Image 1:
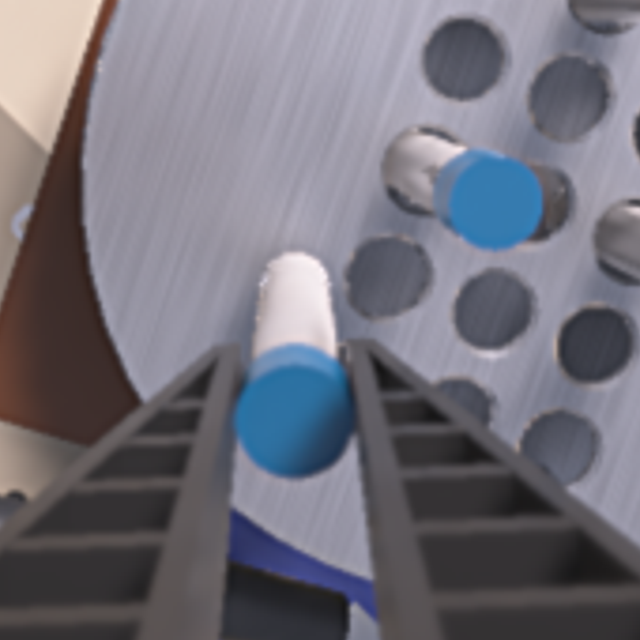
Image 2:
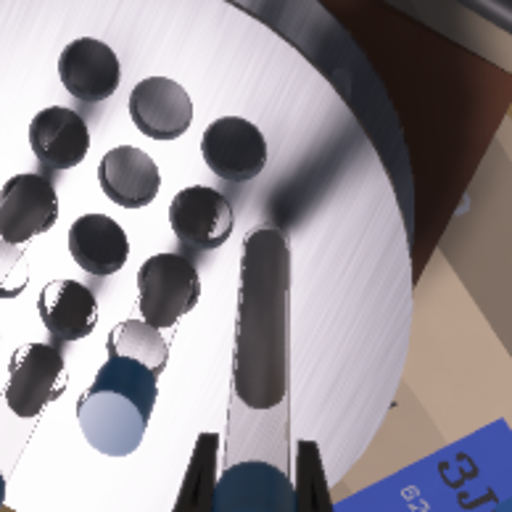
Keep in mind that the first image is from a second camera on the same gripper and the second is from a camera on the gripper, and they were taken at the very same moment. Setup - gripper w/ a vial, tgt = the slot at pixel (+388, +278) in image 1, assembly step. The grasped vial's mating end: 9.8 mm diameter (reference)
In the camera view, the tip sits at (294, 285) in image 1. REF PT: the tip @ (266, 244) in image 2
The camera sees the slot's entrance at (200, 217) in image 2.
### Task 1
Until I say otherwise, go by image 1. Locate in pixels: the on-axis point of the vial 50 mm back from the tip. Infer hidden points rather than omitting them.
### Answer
(295, 378)
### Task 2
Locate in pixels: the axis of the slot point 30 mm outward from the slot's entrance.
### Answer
(436, 322)
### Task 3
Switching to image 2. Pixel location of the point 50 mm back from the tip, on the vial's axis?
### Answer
(257, 453)
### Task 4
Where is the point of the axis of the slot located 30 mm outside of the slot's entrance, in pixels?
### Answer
(161, 316)
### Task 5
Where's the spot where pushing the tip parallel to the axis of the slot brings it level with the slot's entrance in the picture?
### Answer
(269, 232)
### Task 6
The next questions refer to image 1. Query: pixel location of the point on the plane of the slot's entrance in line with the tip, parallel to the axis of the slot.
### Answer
(290, 280)
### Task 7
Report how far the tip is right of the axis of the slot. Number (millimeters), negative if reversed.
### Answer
-14.6
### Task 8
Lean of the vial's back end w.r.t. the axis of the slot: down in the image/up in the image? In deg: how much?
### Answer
down, 1°
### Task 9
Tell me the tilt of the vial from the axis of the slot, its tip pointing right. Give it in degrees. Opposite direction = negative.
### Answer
8
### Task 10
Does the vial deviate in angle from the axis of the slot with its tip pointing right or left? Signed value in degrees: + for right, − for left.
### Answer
8
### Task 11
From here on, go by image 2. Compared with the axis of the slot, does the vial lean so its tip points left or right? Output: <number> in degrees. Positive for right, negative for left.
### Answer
-8
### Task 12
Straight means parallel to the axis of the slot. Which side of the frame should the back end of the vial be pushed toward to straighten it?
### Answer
Left
